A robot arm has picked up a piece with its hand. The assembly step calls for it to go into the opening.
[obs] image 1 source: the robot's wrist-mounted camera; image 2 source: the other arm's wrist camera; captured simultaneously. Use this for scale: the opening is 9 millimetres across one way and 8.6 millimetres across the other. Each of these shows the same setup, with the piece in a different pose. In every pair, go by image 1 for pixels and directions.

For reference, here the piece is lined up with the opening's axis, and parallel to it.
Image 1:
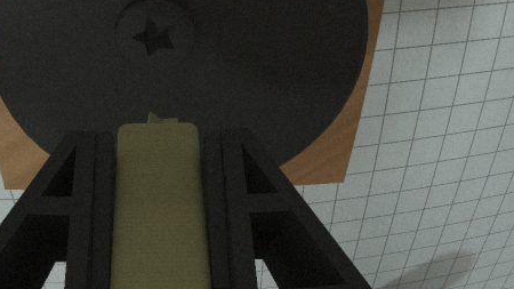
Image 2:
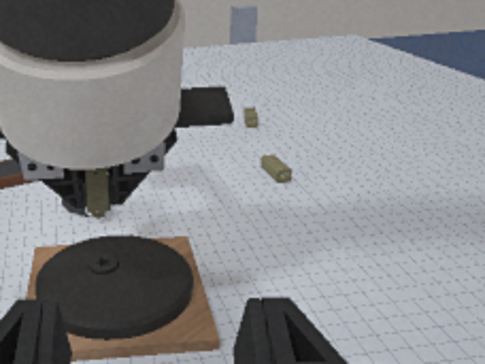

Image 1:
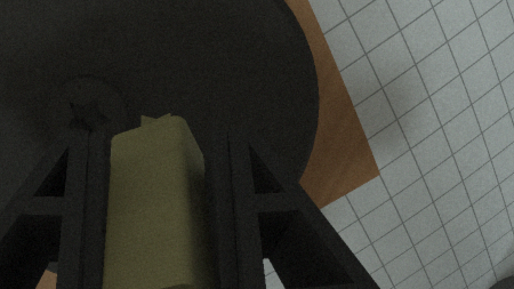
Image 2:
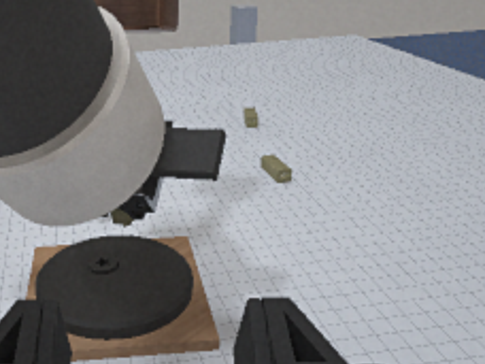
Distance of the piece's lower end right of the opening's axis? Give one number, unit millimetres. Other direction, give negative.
11.9
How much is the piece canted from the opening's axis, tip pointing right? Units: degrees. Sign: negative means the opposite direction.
5
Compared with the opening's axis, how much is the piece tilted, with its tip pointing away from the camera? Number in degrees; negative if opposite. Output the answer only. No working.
-16
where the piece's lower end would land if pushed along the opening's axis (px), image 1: (146, 82)

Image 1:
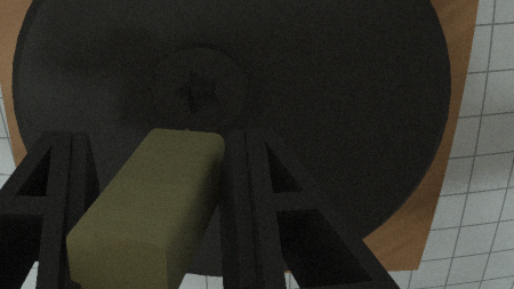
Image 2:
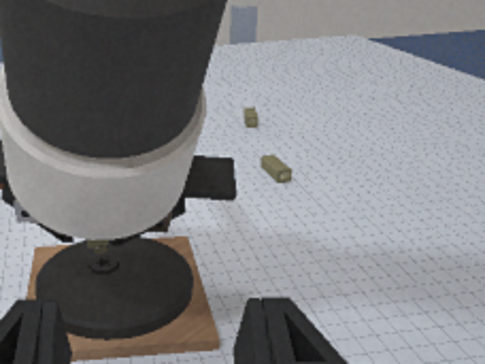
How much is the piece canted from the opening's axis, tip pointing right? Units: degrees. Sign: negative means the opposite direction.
11
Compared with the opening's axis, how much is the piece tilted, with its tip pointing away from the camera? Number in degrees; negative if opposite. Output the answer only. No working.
8
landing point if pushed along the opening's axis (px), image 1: (198, 117)

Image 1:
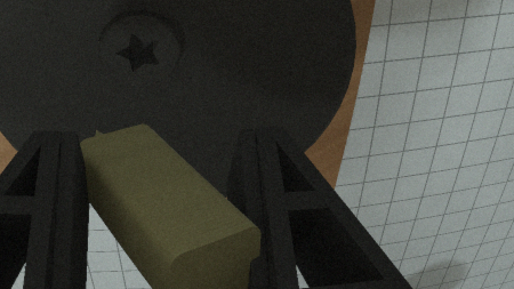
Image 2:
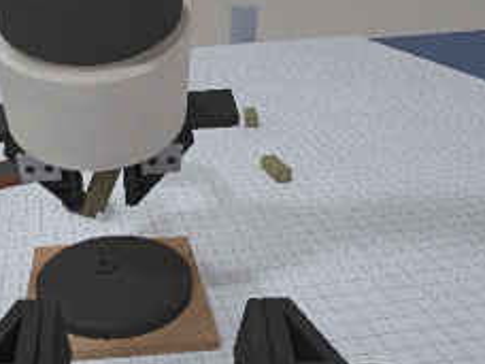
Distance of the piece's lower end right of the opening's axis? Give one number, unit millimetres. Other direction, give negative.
-5.1
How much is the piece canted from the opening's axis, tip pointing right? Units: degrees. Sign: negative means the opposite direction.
-24
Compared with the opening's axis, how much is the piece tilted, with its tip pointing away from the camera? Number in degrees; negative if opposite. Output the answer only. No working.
15
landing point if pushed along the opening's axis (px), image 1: (113, 52)
